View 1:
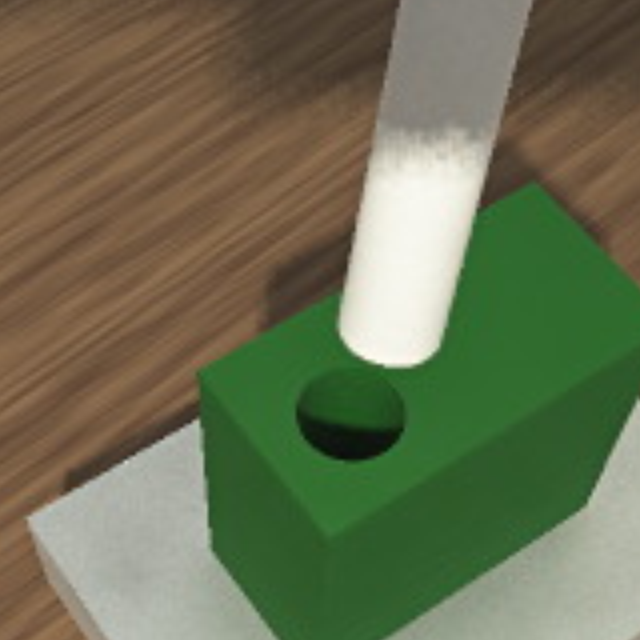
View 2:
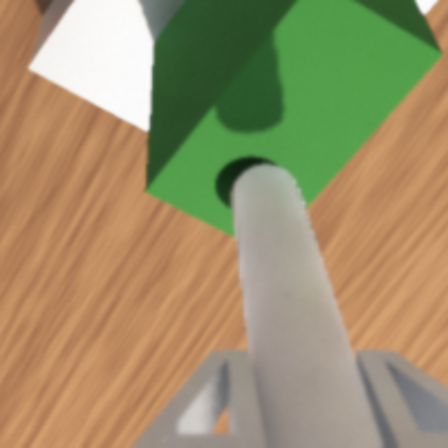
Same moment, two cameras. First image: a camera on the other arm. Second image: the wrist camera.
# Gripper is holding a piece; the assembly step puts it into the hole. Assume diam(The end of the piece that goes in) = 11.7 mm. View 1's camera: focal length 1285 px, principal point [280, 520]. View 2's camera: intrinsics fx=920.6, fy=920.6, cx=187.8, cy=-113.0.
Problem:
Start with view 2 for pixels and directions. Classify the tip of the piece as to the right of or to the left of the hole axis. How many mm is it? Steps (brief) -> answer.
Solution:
Tip at [265, 197], hole at [250, 185]
Gap along the axis ≈ 9.1 mm
Pushed straight in, it lands at [261, 161]
Its miss has a component of 13.6 px right
Scale that way ≈ 5.65 px/mm
Offset = 13.6 / 5.65 = 2.4 mm
Answer: 2.4 mm right
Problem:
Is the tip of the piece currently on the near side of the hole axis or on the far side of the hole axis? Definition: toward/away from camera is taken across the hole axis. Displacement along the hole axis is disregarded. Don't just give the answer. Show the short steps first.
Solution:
View 2: tip at [265, 197], hole at [250, 185]
View 1: tip at [387, 337], hole at [351, 413]
Let g be the gap along the axis, d the offset away from view 2's camera, and s the offset to the right in view 2
s ≈ 2.4 mm
In view 2 it looks 2.2 mm out along the axis: 0.65 g + 0.76 d - 0.01 s = 2.2
In view 1 it looks 8.8 mm out along the axis: 0.53 g - 0.84 d - 0.11 s = 8.8
Solving: g = 9.2 mm, d = -5.0 mm
Answer: Near side
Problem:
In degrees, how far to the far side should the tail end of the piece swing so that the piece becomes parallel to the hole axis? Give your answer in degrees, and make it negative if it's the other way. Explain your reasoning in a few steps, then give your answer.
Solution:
If it were straight, the piece would be seen about 42° from end-on
It's seen about 21° from end-on
Its tail end leans 42 - 21 = 21° to the near side, so its tip points to the far side
Answer: 21
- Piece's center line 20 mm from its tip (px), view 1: [425, 174]
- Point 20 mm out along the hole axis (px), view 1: [363, 309]
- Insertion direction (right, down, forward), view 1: [-0.01, 0.45, 0.89]
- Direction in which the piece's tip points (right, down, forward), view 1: [-0.13, 0.72, 0.68]
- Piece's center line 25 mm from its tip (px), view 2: [280, 264]
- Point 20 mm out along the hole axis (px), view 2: [259, 271]
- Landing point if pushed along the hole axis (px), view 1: [381, 383]
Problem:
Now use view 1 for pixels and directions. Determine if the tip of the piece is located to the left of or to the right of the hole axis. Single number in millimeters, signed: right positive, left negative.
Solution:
3.0
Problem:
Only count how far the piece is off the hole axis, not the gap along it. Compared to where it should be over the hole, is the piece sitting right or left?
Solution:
right
